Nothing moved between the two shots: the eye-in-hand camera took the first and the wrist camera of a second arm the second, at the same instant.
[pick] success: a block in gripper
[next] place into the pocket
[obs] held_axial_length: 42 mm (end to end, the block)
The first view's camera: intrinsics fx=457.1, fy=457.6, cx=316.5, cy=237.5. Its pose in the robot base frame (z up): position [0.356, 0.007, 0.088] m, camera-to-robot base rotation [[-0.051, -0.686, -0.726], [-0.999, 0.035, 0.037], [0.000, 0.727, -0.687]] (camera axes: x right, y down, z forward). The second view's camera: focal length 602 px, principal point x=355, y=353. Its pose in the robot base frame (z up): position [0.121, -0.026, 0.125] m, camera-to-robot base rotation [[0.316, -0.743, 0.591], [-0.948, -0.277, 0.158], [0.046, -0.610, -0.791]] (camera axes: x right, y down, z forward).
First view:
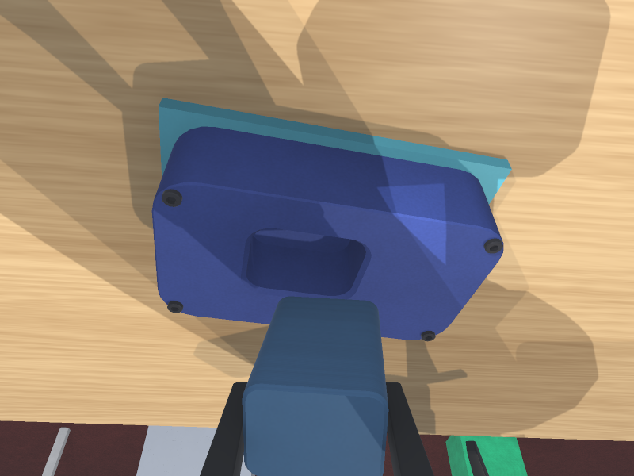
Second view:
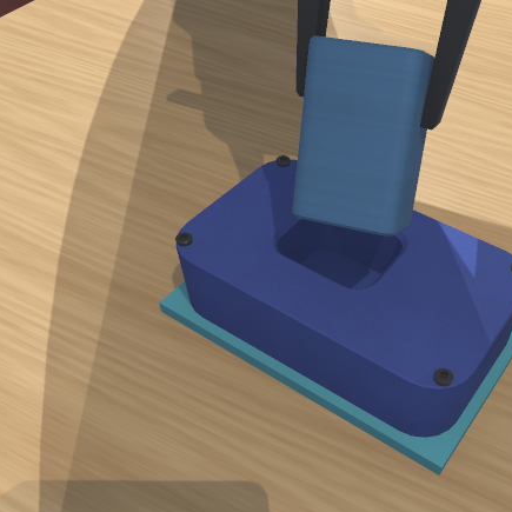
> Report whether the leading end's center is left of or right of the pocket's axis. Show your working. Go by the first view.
Leading end at x=326, y=333, pocket at x=304, y=268
Gap along the axis ≈ 16.7 mm
Pushed straight in, it lands at x=326, y=286
Its miss has a component of 21.8 px right
Scale that way ≈ 3.31 px/mm
Offset = 21.8 / 3.31 = 6.6 mm
So: Right
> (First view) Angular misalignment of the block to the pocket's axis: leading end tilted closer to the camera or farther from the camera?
Farther
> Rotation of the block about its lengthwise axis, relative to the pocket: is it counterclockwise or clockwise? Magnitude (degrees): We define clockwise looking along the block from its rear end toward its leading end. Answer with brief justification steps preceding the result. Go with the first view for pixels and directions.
Across its leading end, its midline runs from x=280, y=330 to x=374, y=336
Matched to the pocket, that would run from x=281, y=321 to x=372, y=344
So it's rolled about 12° counterclockwise
So: Counterclockwise, 12 degrees
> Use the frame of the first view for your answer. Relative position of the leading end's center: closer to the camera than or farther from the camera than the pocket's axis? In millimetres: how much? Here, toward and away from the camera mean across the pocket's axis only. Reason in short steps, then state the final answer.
The first view: leading end at x=326, y=333, pocket at x=304, y=268
The second view: leading end at x=352, y=221, pocket at x=340, y=241
Let g be the gap along the axis, d the offset away from the first view's camera, and s the offset to the right in the first view
s ≈ 6.6 mm
In the first view it looks 18.1 mm out along the axis: 0.77 g + 0.64 d - 0.02 s = 18.1
In the second view it looks 5.5 mm out along the axis: 0.74 g - 0.62 d - 0.24 s = 5.5
Solving: g = 16.7 mm, d = 8.5 mm
So: Farther, 8.5 mm
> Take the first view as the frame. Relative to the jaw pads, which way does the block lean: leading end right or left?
Right
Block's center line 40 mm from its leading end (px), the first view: x=314, y=431
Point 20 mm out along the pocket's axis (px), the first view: x=302, y=327
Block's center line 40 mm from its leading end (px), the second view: x=375, y=57
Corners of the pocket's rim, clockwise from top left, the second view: x=268, y=244, x=321, y=197, x=410, y=238, x=362, y=292
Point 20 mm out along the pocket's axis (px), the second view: x=342, y=186
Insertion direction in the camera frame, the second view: [-0.05, 0.61, 0.79]
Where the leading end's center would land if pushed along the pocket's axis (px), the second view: x=349, y=266
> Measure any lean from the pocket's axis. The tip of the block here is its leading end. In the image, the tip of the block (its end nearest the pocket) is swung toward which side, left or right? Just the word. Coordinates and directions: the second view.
left
